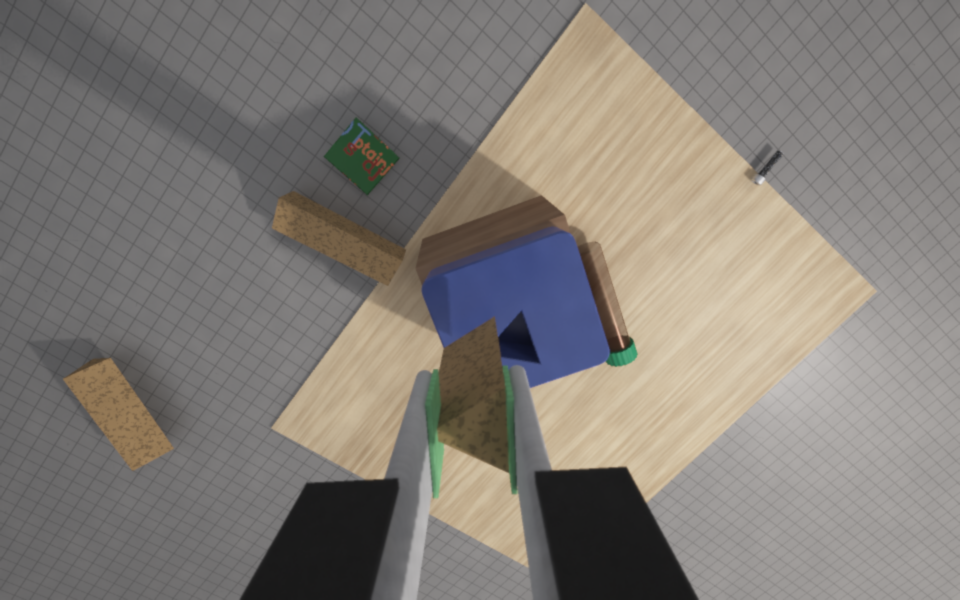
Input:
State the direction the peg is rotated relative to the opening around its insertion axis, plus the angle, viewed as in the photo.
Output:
clockwise, 17°
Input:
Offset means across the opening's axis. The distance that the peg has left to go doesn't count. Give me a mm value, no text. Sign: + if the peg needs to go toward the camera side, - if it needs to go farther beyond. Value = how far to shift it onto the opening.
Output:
-5
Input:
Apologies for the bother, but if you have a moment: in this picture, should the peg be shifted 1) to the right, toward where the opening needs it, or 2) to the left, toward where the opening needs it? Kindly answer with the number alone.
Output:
1
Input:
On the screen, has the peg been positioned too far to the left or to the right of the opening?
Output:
It has been positioned too far to the left.
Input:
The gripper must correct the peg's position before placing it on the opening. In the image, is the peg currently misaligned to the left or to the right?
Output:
To the left
